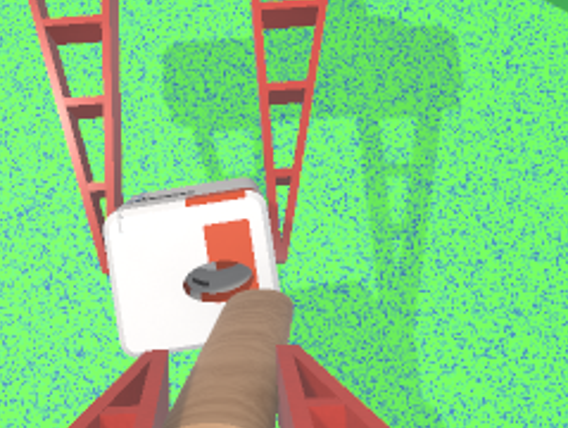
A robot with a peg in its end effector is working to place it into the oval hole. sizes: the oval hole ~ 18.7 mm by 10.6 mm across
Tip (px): (258, 308)
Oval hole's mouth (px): (218, 281)
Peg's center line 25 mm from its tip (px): (248, 337)
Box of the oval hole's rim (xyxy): [183, 260, 253, 302]
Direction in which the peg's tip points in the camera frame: [0.12, 0.02, 0.99]
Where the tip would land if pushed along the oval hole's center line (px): (258, 307)
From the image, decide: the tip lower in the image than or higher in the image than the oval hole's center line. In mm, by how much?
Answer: 6.7 mm lower
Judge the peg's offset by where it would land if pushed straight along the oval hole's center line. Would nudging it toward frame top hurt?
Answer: No
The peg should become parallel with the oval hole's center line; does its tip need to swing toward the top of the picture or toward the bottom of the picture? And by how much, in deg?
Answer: 1 deg down
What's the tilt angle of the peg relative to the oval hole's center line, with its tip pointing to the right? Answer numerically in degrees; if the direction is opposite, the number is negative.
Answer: +8
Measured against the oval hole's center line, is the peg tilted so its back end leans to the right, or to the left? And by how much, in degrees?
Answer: 8 deg left
